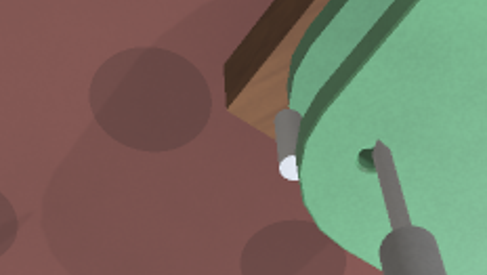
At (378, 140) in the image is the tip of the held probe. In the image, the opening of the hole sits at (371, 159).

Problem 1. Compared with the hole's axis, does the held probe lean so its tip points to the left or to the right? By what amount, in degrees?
left, 2 degrees
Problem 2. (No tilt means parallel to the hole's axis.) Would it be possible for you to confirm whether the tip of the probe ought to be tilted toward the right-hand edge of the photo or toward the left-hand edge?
It ought to be tilted toward the right-hand edge.
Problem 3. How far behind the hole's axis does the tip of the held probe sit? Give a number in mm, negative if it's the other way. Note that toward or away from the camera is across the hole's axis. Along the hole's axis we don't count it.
-10.5
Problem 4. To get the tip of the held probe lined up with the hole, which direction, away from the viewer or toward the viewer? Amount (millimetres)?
away, 10.5 mm
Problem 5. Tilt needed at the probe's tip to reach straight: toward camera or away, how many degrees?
Toward, 5°
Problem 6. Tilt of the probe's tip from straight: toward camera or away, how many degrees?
Away, 5°
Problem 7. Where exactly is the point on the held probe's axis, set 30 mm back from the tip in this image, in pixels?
(406, 245)
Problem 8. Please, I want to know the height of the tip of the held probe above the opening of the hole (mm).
10.7 mm
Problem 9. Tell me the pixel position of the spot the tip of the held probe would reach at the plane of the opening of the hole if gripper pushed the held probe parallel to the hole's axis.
(370, 102)
